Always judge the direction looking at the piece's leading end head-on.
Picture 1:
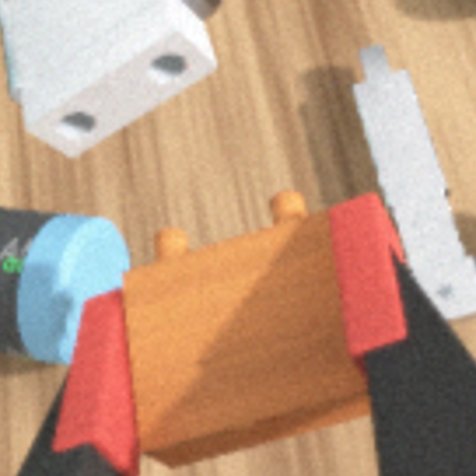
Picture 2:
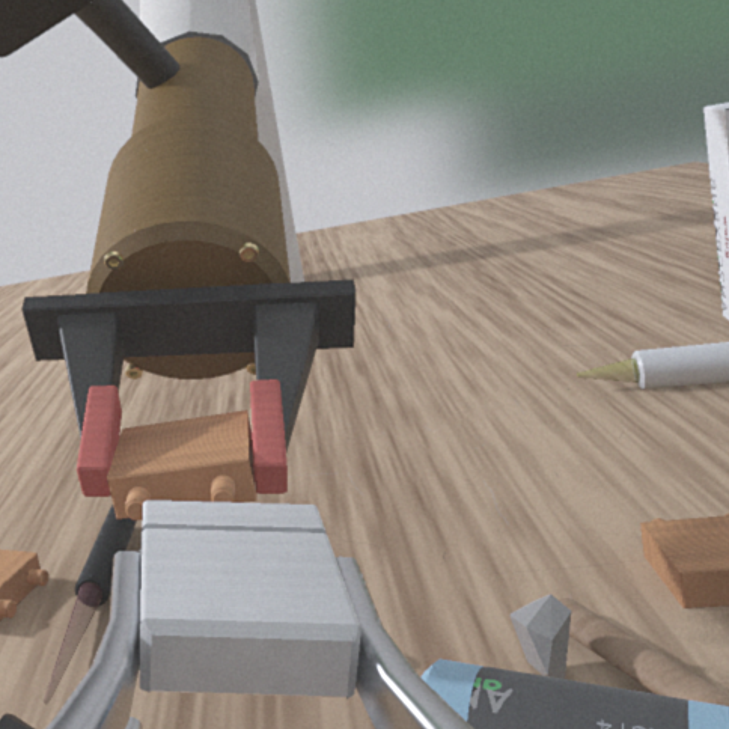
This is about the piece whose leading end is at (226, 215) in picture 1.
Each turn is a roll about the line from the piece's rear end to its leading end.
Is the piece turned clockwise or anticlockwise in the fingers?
Anticlockwise

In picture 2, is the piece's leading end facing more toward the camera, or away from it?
Toward

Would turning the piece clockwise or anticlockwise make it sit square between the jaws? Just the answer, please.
Clockwise
